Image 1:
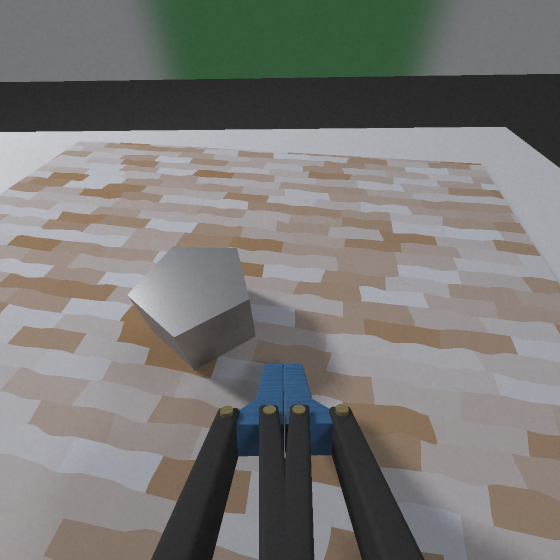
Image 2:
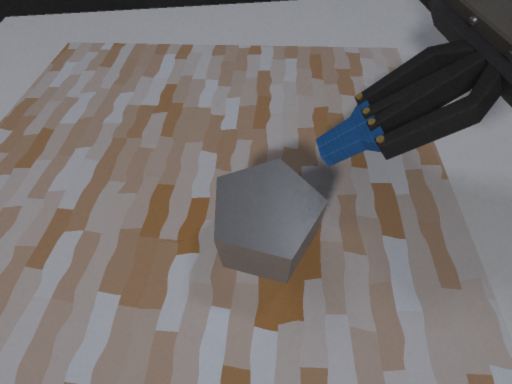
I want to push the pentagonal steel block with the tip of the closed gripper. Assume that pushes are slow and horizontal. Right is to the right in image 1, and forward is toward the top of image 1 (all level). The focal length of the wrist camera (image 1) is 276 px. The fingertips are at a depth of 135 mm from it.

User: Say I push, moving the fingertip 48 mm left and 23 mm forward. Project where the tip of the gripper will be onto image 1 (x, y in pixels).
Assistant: (195, 334)

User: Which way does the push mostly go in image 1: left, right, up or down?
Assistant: left

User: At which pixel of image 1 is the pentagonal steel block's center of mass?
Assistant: (201, 302)

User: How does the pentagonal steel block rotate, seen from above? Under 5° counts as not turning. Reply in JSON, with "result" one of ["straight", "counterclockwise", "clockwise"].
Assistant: {"result": "clockwise"}

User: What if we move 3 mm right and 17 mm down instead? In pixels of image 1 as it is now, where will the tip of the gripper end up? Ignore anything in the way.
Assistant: (289, 388)

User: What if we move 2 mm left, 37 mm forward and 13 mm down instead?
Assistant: (280, 325)

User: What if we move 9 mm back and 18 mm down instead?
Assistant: (284, 406)

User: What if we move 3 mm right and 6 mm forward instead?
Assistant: (290, 362)

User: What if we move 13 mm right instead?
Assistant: (310, 375)

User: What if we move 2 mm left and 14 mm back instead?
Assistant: (279, 405)
